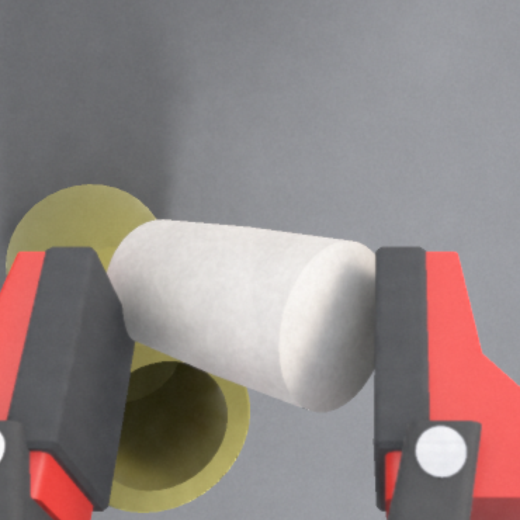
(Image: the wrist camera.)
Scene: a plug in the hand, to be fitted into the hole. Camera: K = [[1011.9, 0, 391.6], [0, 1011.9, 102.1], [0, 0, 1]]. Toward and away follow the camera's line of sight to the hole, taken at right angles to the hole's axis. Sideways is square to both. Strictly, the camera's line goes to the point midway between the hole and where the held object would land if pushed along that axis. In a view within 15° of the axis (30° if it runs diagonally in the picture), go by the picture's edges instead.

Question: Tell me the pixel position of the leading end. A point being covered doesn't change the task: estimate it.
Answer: [154, 280]

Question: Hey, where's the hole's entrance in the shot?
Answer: [161, 426]

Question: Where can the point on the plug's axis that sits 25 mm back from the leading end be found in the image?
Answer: [306, 317]

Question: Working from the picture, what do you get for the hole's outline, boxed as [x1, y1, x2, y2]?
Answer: [92, 361, 227, 490]

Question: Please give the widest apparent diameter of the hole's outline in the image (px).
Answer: 143 px

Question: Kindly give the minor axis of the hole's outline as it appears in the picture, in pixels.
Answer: 121 px

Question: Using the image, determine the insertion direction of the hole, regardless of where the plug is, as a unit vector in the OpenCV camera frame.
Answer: [-0.39, -0.12, 0.91]

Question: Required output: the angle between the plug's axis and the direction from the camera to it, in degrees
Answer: 42 deg

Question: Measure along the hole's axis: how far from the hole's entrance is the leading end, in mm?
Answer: 5.2 mm

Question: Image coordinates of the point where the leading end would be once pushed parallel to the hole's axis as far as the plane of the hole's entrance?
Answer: [147, 268]

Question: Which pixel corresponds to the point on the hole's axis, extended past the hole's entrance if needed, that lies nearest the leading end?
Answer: [169, 443]

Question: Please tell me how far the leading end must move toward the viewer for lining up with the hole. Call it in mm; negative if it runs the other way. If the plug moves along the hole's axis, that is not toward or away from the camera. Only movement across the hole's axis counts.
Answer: -20.2
